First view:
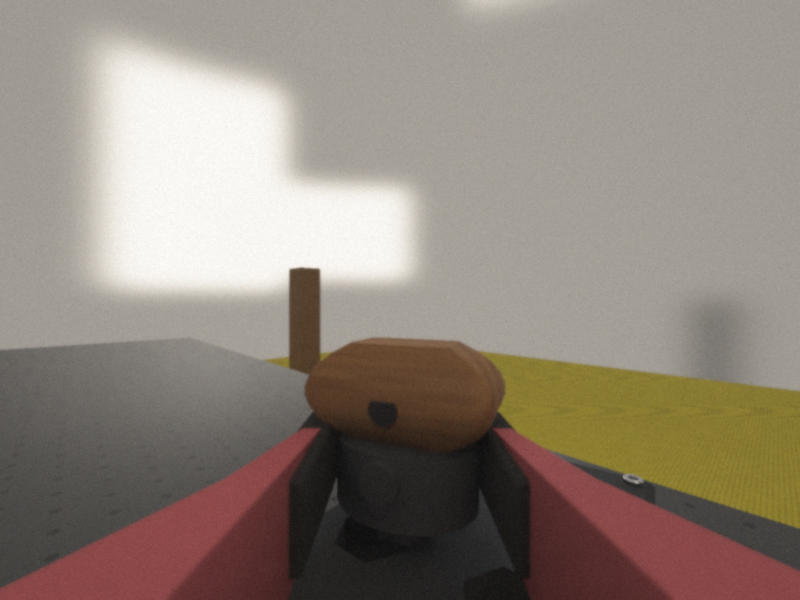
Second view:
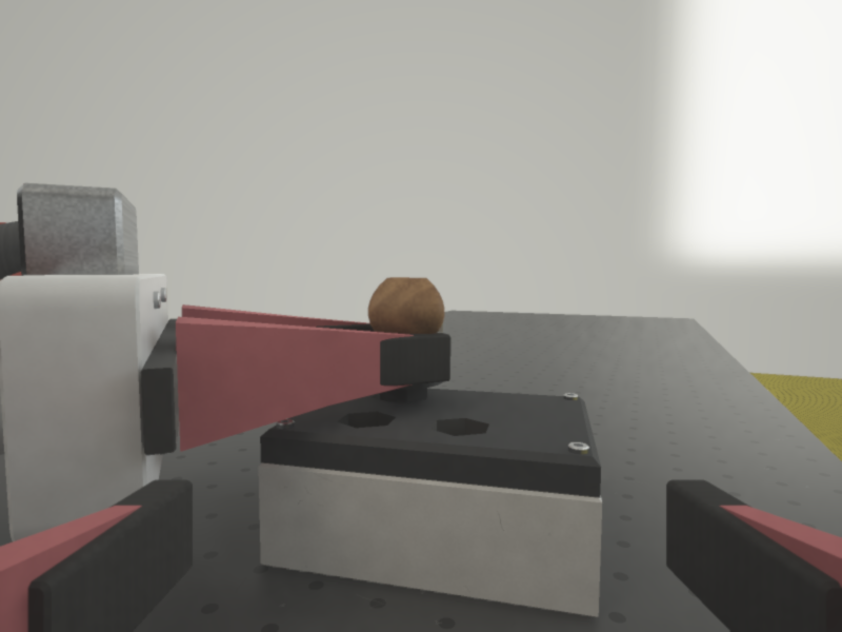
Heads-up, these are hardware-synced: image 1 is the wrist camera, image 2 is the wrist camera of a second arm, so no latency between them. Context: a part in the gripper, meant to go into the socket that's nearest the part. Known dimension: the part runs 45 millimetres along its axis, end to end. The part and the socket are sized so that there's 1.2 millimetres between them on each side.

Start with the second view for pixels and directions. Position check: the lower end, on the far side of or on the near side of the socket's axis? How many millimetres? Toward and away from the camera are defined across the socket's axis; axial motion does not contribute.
6.5 mm to the near side
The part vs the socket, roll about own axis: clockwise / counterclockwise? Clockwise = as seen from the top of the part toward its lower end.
counterclockwise
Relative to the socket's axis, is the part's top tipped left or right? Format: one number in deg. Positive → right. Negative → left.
0
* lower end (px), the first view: (405, 524)
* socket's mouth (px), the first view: (374, 532)
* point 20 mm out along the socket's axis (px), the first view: (374, 450)
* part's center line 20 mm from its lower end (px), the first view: (405, 443)
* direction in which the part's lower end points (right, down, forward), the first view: [0.00, 1.00, 0.00]
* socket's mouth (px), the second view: (396, 395)
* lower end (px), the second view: (407, 396)
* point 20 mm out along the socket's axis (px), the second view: (396, 345)
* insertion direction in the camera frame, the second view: [0.00, 1.00, 0.08]
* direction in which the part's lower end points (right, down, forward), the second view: [0.00, 1.00, 0.08]
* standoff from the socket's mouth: 1.2 mm
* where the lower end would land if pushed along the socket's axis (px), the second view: (407, 399)
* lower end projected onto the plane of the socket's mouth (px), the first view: (405, 528)
